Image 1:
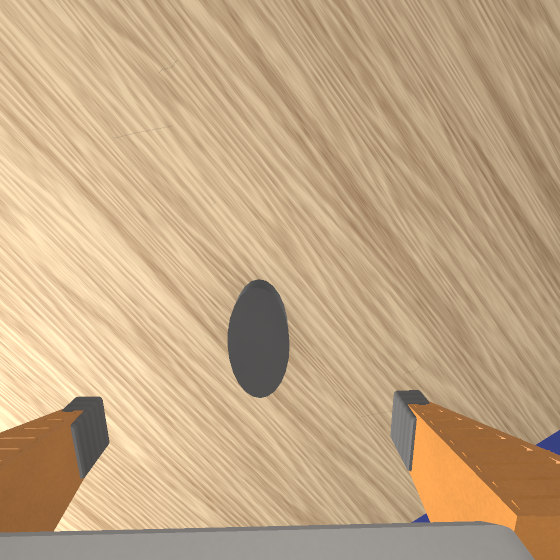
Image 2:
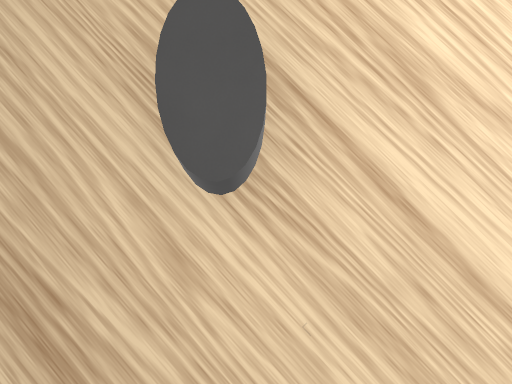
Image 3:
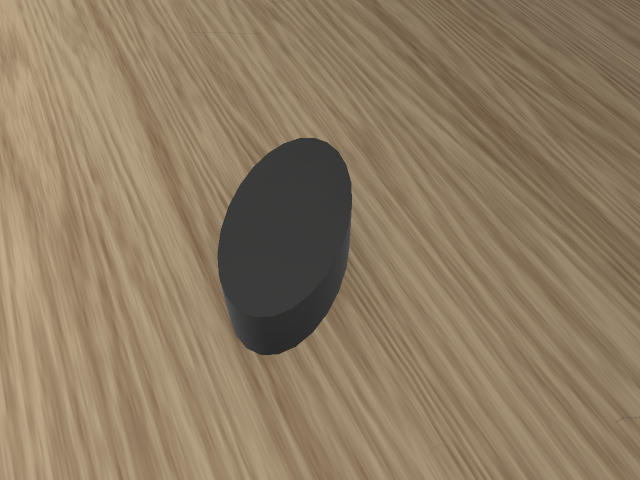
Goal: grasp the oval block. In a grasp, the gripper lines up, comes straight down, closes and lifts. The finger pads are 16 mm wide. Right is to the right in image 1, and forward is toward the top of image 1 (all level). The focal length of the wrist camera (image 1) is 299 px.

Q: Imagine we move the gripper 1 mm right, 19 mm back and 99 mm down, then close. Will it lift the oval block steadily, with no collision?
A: No

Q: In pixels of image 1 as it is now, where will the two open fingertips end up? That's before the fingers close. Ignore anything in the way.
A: (192, 346) and (335, 343)

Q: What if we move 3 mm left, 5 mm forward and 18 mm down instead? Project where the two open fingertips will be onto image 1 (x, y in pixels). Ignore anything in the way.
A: (123, 378) and (368, 374)

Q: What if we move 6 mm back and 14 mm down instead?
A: (129, 408) and (376, 403)

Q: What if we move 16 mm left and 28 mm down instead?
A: (106, 376) and (331, 372)

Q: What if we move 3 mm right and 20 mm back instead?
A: (122, 469) and (394, 463)

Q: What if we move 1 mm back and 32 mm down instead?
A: (146, 373) and (364, 368)

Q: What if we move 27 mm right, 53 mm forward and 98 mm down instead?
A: (227, 238) and (382, 236)

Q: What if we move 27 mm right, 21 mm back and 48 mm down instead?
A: (215, 391) and (404, 387)

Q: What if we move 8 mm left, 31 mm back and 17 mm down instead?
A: (120, 456) and (351, 451)
